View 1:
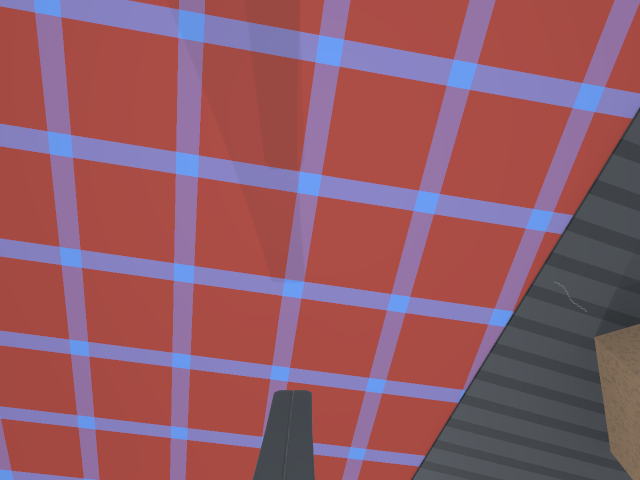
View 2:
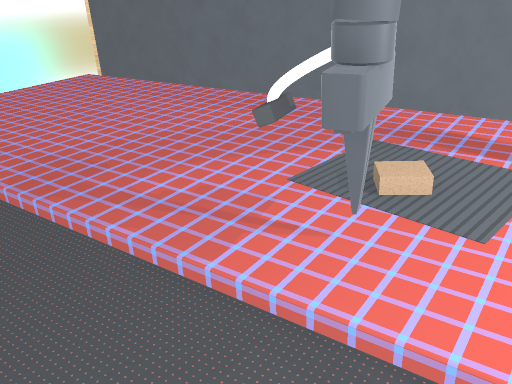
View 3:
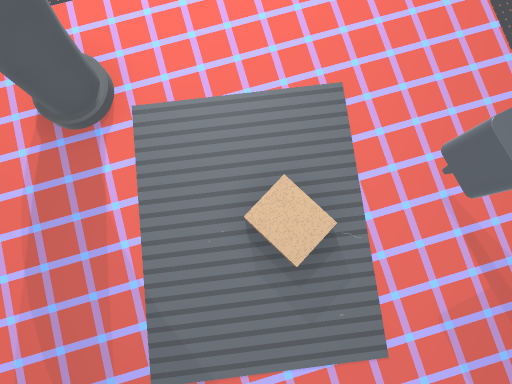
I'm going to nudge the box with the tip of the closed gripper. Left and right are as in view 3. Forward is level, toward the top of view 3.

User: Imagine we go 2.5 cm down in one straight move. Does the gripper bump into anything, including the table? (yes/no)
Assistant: no
